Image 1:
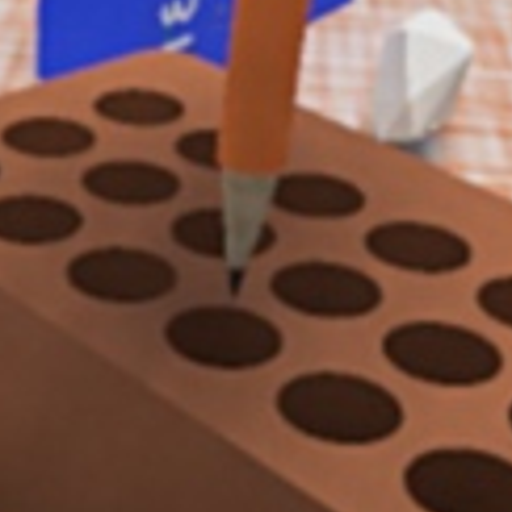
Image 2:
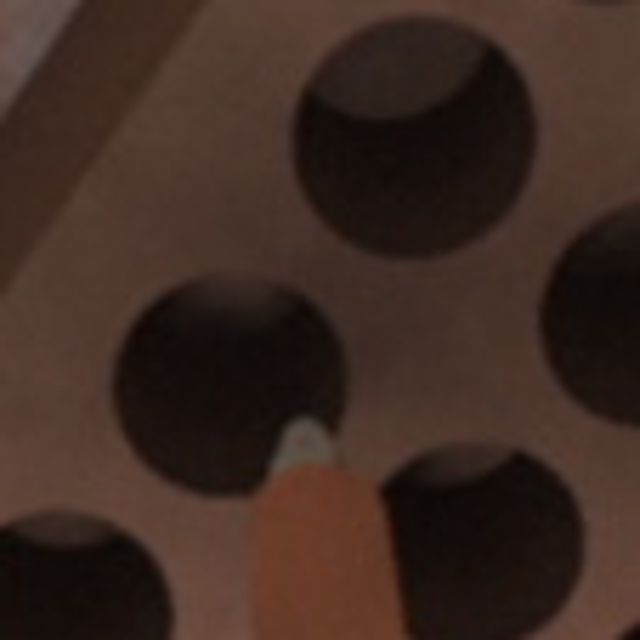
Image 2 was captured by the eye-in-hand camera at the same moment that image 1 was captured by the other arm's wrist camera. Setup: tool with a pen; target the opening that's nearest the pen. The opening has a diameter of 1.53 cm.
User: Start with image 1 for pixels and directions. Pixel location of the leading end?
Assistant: (233, 295)

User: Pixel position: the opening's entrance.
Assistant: (223, 336)

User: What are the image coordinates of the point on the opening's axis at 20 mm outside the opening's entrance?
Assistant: (242, 194)

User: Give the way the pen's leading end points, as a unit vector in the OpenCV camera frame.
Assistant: [-0.03, 0.78, 0.63]

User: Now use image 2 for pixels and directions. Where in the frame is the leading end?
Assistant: (301, 410)

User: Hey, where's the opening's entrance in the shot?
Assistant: (230, 387)

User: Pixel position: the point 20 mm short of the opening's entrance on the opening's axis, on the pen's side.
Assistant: (239, 510)

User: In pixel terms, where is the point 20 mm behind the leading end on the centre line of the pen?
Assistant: (316, 536)

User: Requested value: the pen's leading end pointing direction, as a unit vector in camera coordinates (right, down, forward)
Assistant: [-0.02, -0.55, 0.83]

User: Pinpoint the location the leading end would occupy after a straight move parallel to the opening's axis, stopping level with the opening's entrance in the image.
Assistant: (299, 389)

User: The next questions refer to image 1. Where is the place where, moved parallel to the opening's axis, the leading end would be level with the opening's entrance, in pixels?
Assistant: (230, 319)
